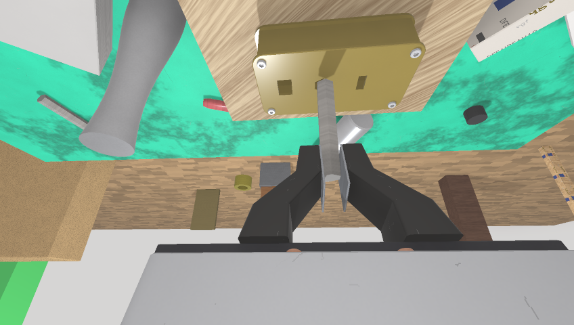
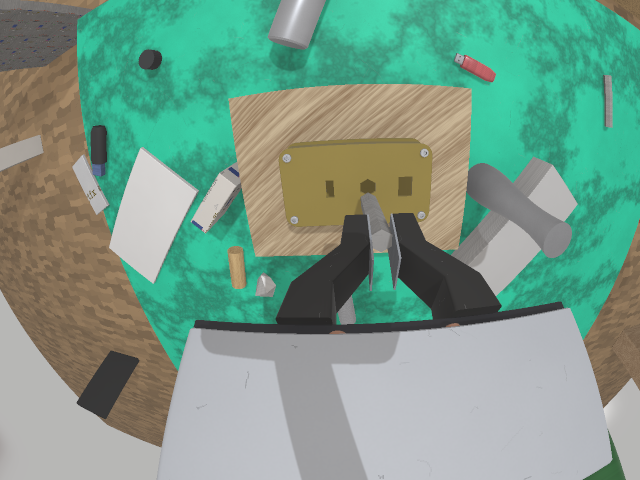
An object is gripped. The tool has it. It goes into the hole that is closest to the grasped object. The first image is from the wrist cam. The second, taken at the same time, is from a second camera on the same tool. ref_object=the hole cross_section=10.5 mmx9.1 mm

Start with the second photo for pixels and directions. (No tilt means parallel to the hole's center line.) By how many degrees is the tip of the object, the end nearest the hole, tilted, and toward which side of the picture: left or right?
2° to the left
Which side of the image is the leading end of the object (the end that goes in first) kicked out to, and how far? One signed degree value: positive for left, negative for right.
2°
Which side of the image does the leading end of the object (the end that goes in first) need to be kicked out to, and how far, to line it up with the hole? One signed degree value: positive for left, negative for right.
-2°
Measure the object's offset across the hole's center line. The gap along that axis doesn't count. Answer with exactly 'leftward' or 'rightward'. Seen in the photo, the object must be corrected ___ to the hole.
rightward
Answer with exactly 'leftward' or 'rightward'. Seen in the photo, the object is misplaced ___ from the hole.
leftward
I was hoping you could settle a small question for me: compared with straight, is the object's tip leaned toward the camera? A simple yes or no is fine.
No
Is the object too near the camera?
No
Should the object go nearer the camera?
Yes
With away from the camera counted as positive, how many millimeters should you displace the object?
-6 mm
